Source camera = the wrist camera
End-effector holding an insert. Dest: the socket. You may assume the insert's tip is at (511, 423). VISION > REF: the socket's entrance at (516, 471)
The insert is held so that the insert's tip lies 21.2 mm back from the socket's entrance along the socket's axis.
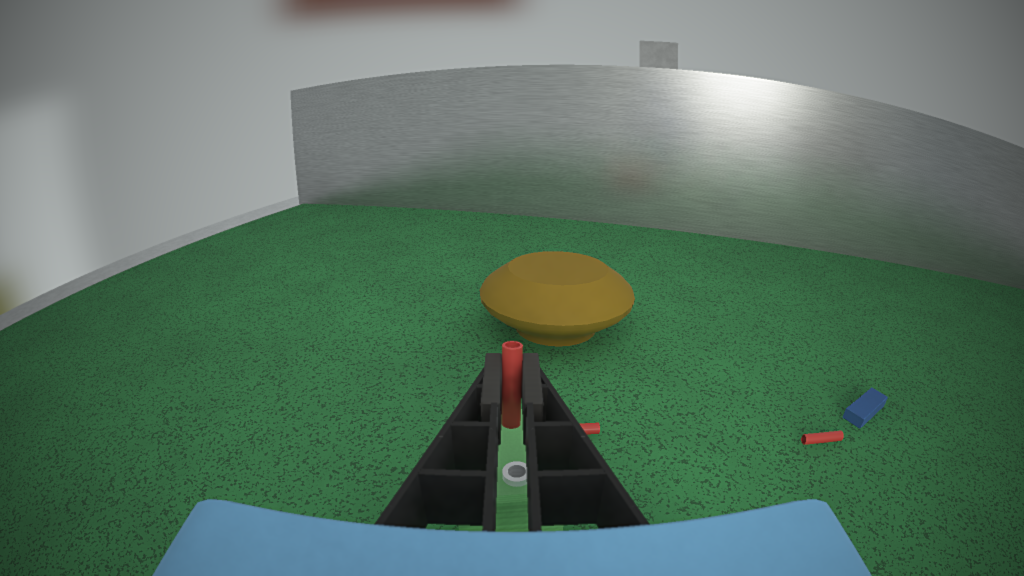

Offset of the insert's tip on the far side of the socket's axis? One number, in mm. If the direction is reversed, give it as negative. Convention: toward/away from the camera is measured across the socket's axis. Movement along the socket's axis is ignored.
1

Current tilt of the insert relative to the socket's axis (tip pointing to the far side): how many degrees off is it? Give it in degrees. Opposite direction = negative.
-6.7

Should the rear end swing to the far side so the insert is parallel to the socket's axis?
No

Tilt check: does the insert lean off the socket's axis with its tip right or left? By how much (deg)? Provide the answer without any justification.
Left, 0.8°

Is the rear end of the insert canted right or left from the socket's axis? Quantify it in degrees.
Right, 0.8°

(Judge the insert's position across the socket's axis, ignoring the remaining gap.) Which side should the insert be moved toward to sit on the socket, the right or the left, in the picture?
right

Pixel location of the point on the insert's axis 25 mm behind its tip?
(512, 354)

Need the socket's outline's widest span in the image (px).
18 px

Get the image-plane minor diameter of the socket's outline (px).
13 px

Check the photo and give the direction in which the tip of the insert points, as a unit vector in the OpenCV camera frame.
[-0.02, 0.96, 0.27]

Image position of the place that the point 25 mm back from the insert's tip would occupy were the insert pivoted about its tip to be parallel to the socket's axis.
(511, 359)

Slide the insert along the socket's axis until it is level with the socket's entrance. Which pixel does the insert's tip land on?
(511, 468)

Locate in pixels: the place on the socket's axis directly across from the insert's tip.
(517, 426)
